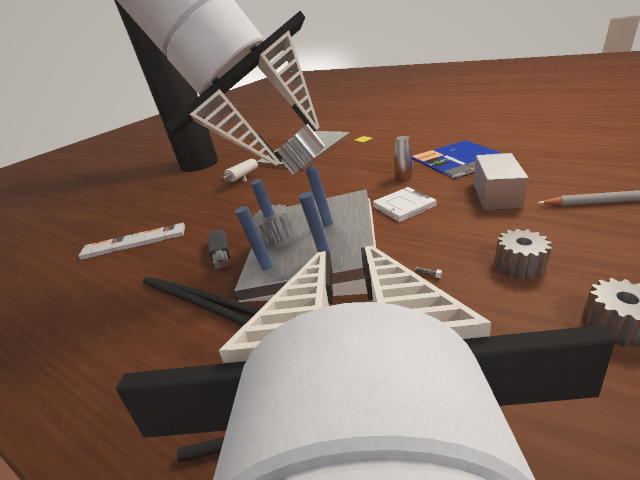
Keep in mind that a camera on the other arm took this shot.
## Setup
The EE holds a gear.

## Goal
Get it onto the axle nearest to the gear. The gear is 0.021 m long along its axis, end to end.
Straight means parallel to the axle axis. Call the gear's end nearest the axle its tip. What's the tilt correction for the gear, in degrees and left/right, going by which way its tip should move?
23° left

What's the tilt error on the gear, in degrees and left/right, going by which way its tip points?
23° right

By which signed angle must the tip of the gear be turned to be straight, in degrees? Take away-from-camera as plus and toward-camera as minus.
+13°

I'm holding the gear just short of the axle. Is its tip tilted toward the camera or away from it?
Toward the camera.
